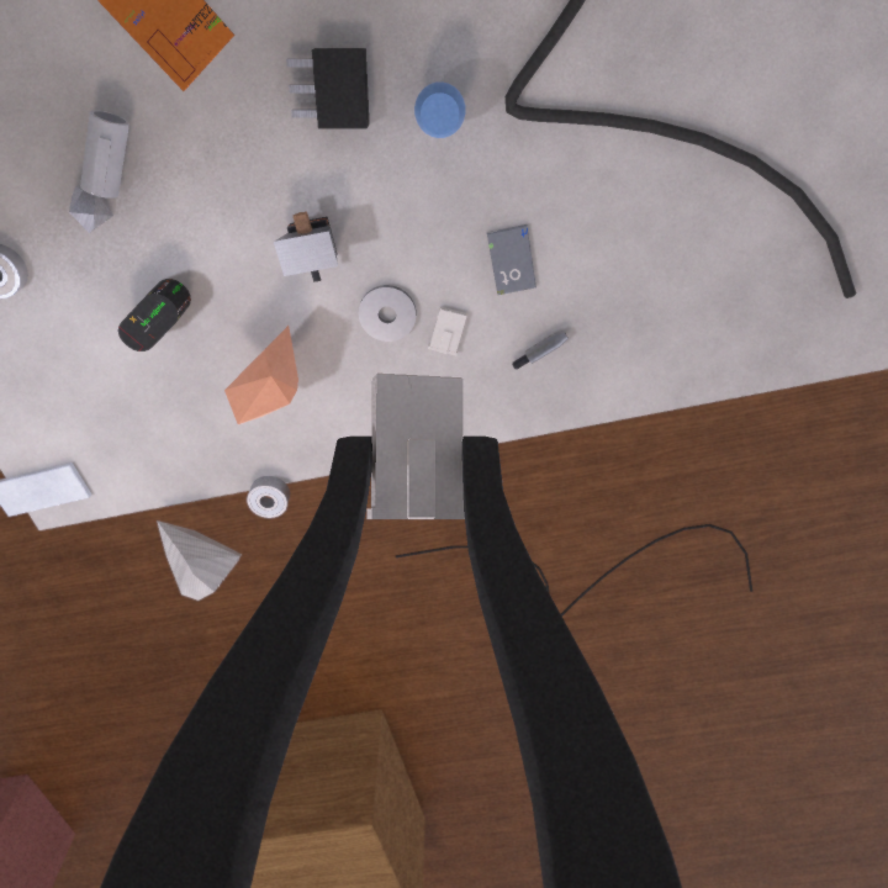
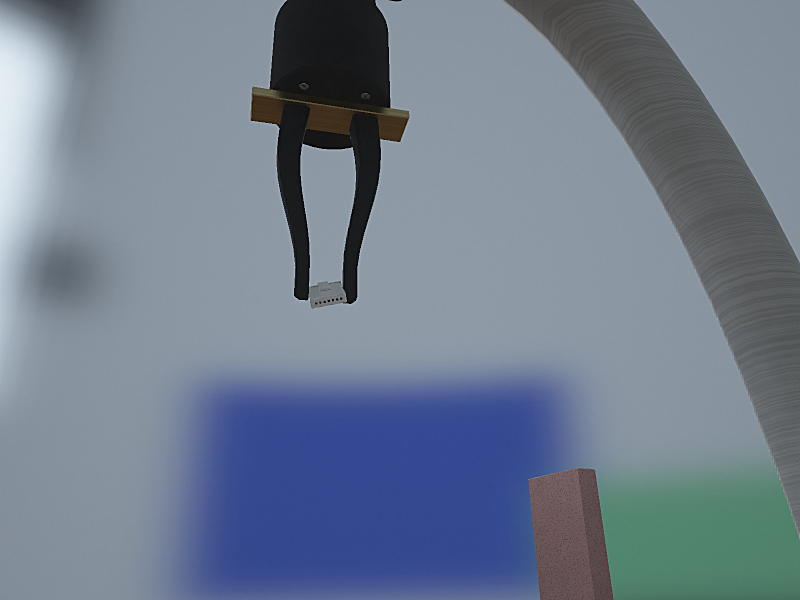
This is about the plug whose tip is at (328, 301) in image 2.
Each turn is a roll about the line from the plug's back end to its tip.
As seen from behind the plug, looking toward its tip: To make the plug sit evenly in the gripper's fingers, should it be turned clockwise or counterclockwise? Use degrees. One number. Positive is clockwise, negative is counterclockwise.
-16.1
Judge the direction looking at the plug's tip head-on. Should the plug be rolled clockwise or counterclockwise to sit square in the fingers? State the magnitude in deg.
Clockwise, 16.1°
